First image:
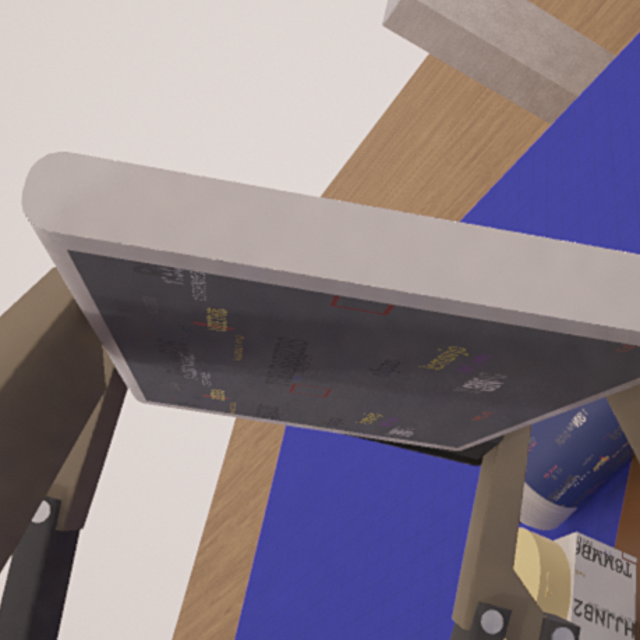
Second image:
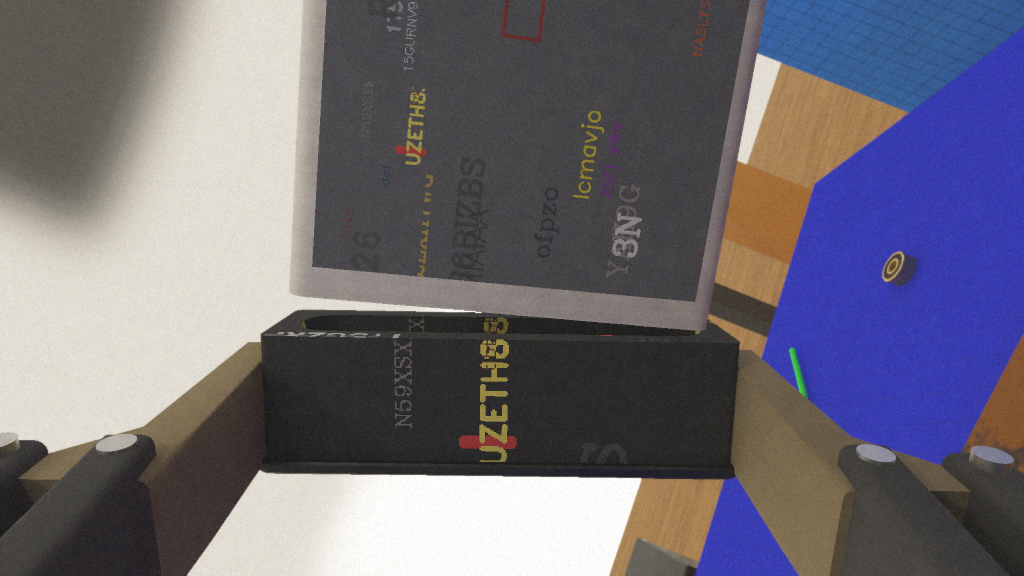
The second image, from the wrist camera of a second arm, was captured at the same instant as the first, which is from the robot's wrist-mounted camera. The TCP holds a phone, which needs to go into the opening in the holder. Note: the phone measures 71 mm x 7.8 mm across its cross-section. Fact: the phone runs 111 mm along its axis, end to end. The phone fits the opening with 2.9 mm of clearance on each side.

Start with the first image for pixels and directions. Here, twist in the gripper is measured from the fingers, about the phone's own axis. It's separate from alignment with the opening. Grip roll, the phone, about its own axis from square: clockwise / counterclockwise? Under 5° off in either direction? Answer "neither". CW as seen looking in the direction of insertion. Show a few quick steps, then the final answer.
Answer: Across its tip, its midline runs from [134, 382] to [469, 433]
Square in the fingers, that would run from [131, 403] to [470, 413]
So it's rolled about 7° clockwise
=> clockwise

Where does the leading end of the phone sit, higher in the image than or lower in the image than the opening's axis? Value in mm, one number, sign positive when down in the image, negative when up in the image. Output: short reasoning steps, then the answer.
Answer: Tip at [305, 408], opening at [320, 347]
Gap along the axis ≈ 6.4 mm
Pushed straight in, it lands at [305, 414]
Its miss has a component of 67.6 px down in the image
Scale that way ≈ 4.54 px/mm
Offset = 67.6 / 4.54 = 14.9 mm
=> 14.9

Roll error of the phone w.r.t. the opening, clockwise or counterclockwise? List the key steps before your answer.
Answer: Across its tip, its midline runs from [134, 382] to [469, 433]
Matched to the opening, that would run from [139, 365] to [467, 450]
So it's rolled about 6° counterclockwise
=> counterclockwise

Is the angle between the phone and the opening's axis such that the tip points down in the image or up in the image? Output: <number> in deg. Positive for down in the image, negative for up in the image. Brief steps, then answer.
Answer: Tip at [305, 408]
50 mm back along its center line: [333, 366]
If it were straight, that would be at [307, 345]
The difference has a component of 19.1 px down in the image
At about 6.23 px/mm, that's 19.1 / 6.23 = 3.1 mm
Its rear end leans asin(3.1 / 50) = 4° that way, so its tip points up in the image
=> -4
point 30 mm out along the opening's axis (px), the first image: [323, 306]
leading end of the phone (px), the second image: [505, 308]
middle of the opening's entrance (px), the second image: [501, 324]
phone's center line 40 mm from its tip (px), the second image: [534, 64]
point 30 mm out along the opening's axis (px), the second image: [504, 168]
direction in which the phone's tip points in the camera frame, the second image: [-0.12, 0.97, 0.21]
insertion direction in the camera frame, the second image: [-0.02, 0.98, 0.17]
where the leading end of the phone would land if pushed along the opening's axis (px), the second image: [504, 345]
